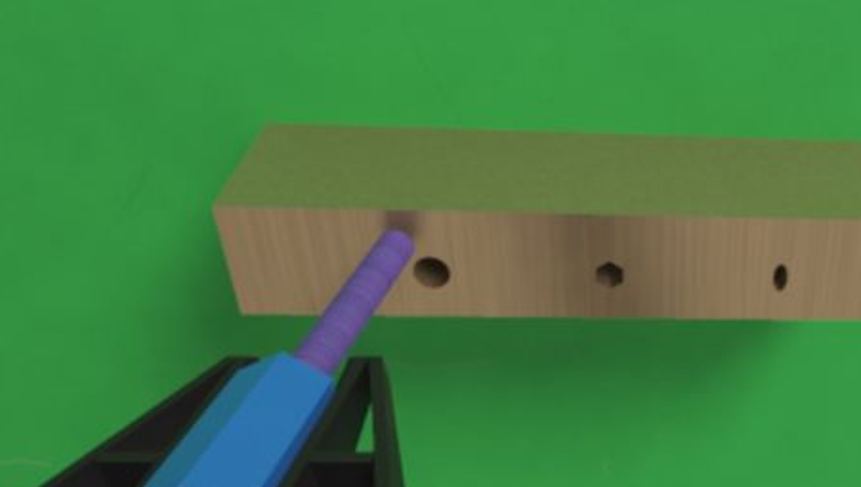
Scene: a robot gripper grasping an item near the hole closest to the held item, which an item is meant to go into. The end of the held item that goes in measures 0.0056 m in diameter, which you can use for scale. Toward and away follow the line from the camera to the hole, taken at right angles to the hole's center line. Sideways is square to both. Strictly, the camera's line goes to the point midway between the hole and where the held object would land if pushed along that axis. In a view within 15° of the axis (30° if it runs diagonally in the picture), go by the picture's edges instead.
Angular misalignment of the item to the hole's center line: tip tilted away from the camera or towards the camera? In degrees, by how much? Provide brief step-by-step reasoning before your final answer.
Tip at [397, 245]
50 mm back along its center line: [275, 416]
If it were straight, that would be at [326, 445]
The difference has a component of 12.1 px towards the camera
At about 6.05 px/mm, that's 12.1 / 6.05 = 2.0 mm
Its rear end leans asin(2.0 / 50) = 2° that way, so its tip points away from the camera
Answer: 2° away

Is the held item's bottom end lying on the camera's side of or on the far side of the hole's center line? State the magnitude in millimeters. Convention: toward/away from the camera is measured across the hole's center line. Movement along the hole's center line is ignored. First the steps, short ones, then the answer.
Tip at [397, 245], hole at [431, 272]
Gap along the axis ≈ 2.0 mm
Pushed straight in, it lands at [399, 238]
Its miss has a component of 22.0 px towards the camera
Scale that way ≈ 5.14 px/mm
Offset = 22.0 / 5.14 = 4.3 mm
Answer: 4.3 mm to the camera's side

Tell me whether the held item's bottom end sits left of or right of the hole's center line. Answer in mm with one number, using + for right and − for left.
-6.4

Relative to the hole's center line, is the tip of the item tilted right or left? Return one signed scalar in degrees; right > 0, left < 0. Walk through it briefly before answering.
Tip at [397, 245]
50 mm back along its center line: [275, 416]
If it were straight, that would be at [326, 445]
The difference has a component of 57.3 px left
At about 8.75 px/mm, that's 57.3 / 8.75 = 6.5 mm
Its rear end leans asin(6.5 / 50) = 7° that way, so its tip points right
Answer: +7
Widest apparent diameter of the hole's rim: 38 px
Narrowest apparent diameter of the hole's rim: 30 px
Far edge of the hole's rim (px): [427, 287]
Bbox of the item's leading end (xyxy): [379, 228, 414, 260]
